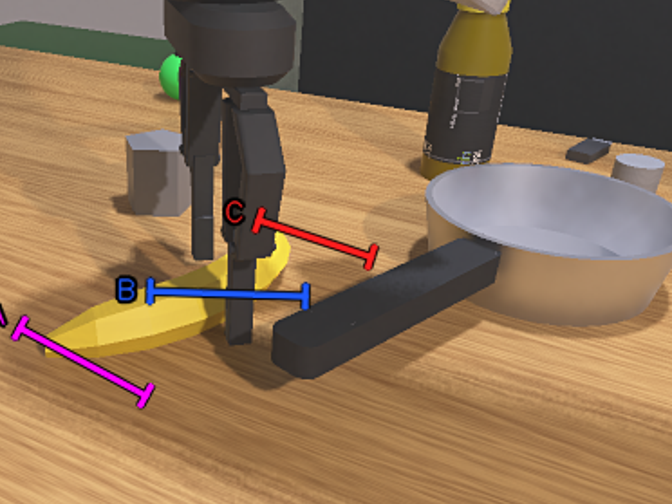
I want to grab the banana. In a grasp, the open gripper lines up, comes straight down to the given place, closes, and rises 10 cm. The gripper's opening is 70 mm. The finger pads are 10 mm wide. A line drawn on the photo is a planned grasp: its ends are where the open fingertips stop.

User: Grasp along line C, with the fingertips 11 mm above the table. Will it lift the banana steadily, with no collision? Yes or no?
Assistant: No
